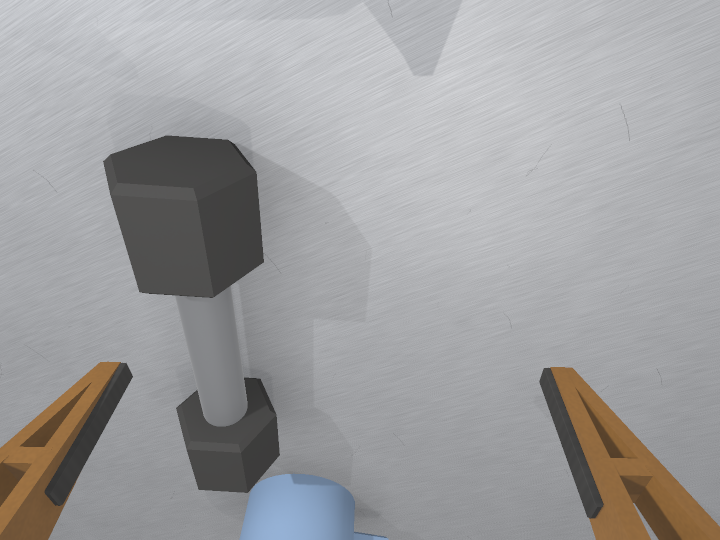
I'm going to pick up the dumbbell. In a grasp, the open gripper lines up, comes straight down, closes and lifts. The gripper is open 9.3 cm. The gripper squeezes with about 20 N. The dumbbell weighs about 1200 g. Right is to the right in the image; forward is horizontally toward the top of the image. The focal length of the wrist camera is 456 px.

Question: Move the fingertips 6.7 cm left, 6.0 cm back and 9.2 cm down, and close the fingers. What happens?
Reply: It swings in the fingers, since they grip too far from its center of mass.
